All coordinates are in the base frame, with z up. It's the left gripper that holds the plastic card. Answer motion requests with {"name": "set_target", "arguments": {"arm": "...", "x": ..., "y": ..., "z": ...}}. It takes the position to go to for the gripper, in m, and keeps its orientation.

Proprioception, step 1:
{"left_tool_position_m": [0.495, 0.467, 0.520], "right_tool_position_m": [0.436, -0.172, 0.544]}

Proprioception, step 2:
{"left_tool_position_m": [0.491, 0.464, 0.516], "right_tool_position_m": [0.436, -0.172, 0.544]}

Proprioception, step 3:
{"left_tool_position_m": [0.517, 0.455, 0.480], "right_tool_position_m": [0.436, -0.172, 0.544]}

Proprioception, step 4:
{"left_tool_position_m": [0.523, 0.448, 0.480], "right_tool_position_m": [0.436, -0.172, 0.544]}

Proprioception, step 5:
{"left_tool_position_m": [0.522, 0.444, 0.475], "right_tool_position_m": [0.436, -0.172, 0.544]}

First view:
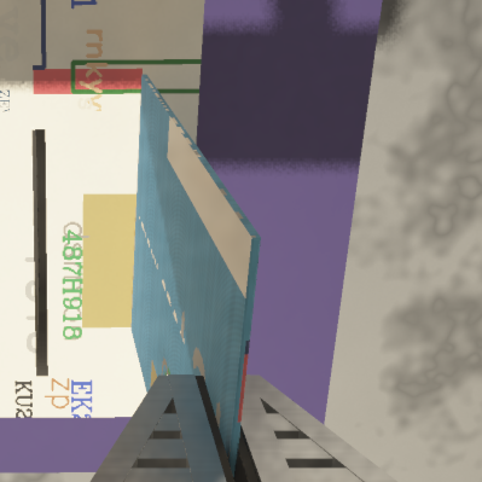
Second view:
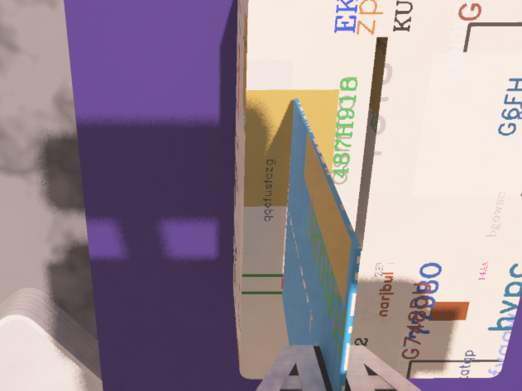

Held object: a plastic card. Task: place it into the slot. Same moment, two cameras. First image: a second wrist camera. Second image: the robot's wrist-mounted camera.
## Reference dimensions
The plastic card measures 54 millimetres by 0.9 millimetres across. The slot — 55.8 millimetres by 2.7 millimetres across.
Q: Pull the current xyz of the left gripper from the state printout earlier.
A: [0.522, 0.444, 0.475]
